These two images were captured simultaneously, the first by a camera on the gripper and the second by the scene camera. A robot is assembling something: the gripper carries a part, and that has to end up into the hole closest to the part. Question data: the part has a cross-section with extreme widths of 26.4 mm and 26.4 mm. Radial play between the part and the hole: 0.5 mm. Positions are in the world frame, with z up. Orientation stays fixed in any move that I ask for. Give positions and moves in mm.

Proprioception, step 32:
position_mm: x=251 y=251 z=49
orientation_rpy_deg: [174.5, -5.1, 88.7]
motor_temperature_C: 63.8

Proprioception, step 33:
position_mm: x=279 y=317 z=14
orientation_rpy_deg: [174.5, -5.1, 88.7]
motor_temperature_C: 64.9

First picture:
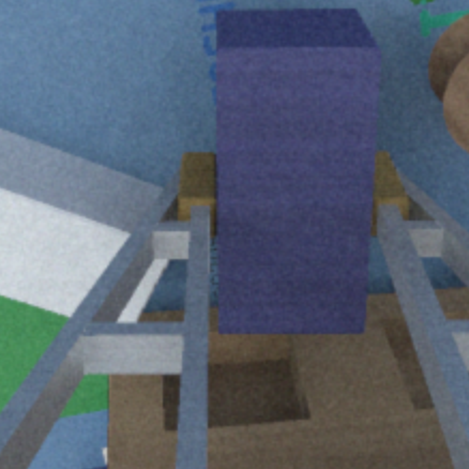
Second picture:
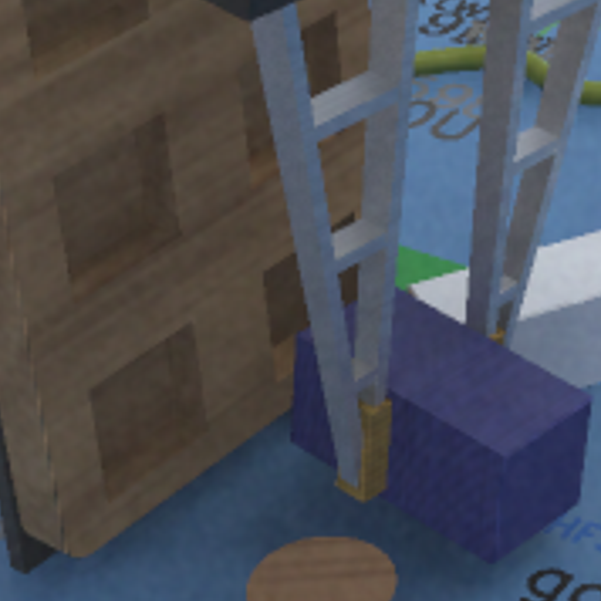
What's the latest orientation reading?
[174.5, -5.1, 88.7]
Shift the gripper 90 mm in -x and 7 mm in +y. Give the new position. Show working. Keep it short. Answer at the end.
Now at x=279 y=317 z=14
Move by x=-90 y=7 z=0
x: 279 - 90 = 189
y: 317 + 7 = 324
z: 14 + 0 = 14
Answer: x=189 y=324 z=14
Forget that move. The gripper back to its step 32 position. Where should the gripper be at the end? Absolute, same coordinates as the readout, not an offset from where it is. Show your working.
Now at x=279 y=317 z=14
Move by x=-28 y=-66 z=35
x: 279 - 28 = 251
y: 317 - 66 = 251
z: 14 + 35 = 49
Answer: x=251 y=251 z=49
